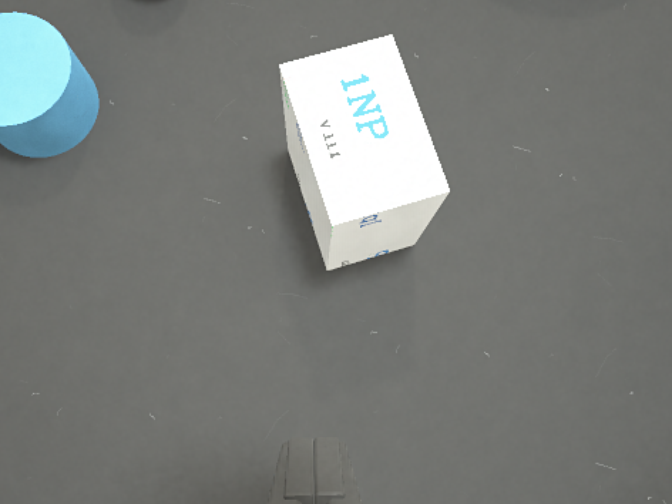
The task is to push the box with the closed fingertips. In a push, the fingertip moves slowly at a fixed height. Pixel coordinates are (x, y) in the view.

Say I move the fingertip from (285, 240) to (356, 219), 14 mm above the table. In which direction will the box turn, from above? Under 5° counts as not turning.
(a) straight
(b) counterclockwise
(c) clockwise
b
